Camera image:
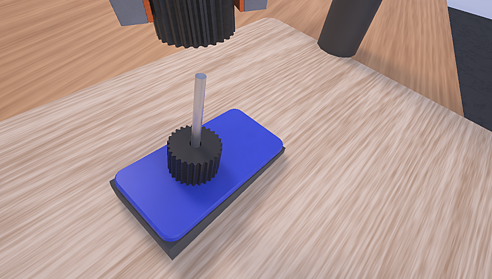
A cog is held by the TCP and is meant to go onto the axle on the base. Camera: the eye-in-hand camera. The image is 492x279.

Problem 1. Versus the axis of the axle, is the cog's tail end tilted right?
no
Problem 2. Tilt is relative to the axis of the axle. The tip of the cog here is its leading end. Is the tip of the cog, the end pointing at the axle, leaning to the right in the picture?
Yes
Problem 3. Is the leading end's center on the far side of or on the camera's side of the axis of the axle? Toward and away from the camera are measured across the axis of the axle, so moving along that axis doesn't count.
far side
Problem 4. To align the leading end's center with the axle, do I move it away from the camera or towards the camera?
towards
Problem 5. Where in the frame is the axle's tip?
[200, 76]
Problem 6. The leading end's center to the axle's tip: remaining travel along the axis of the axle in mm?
19.0 mm
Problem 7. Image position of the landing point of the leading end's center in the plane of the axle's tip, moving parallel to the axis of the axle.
[194, 70]
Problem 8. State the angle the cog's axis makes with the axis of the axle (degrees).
11
